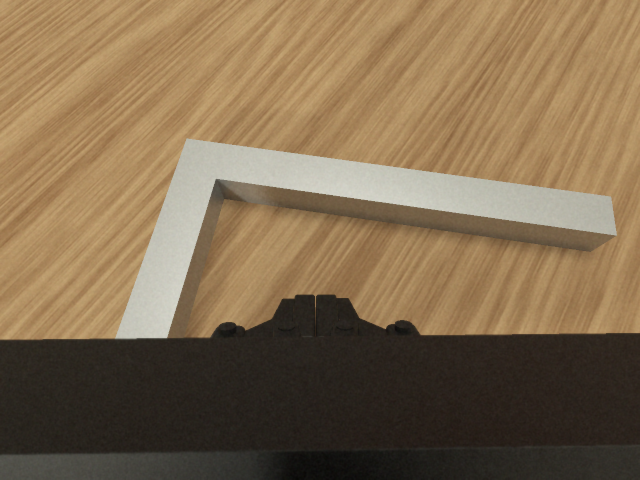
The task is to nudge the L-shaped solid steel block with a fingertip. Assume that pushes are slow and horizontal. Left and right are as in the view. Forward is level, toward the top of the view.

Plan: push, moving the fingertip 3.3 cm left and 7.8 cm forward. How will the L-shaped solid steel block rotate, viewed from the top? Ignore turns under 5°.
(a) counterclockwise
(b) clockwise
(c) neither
b

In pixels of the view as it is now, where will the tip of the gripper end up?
[232, 129]

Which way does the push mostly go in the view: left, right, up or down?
up

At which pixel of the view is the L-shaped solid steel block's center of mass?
[327, 215]

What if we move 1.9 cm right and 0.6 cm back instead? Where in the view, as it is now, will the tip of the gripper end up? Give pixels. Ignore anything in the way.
[374, 345]
